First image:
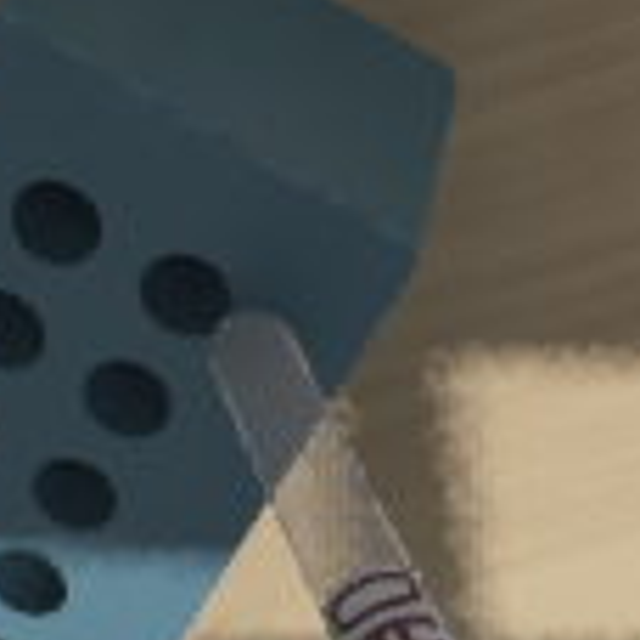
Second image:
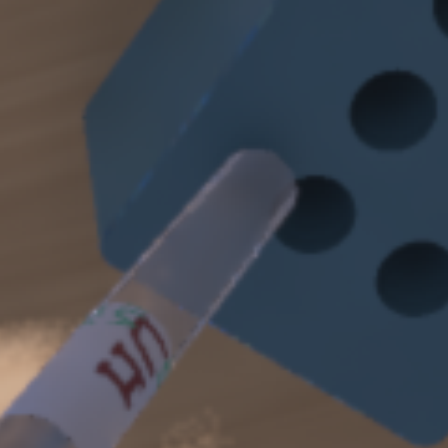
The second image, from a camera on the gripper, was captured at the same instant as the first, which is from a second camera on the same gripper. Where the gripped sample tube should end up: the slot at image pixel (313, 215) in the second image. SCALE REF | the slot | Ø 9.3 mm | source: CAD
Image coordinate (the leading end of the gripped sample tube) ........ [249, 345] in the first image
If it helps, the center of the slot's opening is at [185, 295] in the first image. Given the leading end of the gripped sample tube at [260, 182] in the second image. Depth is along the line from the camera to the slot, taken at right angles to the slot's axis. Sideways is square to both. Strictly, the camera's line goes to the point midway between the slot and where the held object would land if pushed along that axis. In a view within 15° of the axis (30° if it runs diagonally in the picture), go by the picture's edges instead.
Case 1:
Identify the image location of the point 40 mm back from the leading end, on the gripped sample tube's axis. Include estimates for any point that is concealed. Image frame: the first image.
[368, 594]
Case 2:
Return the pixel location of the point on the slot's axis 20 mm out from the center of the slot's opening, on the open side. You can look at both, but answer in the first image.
[137, 410]
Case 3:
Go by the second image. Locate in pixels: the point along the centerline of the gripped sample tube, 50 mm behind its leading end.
[91, 391]
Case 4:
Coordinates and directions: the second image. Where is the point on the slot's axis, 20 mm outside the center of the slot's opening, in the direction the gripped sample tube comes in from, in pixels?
[347, 298]
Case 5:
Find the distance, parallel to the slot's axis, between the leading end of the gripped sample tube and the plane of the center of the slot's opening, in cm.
0.2 cm
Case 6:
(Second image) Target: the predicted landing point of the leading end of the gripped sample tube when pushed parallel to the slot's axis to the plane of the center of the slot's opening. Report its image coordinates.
[258, 176]
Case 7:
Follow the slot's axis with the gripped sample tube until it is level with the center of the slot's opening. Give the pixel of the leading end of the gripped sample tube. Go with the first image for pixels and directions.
[252, 336]
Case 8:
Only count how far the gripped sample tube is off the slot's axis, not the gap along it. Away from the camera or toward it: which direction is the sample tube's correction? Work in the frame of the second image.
Away from the camera.
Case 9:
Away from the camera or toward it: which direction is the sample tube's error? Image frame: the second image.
Toward the camera.
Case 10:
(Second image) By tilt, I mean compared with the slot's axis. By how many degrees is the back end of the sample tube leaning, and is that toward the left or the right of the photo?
22°, toward the left.
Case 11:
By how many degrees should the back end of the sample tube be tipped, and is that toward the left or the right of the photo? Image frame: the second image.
22°, toward the right.
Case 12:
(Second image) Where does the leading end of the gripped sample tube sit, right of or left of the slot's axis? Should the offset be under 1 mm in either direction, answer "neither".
left
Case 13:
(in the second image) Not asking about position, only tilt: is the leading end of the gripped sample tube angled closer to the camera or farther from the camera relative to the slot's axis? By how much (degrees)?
farther, 10 degrees
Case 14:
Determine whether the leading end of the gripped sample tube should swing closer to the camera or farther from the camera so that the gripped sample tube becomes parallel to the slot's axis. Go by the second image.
closer
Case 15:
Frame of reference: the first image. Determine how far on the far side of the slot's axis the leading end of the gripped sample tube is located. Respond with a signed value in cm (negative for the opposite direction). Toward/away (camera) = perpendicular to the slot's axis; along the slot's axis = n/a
0.1
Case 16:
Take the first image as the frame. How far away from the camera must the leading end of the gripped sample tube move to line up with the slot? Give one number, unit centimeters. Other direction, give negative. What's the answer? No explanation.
-0.1
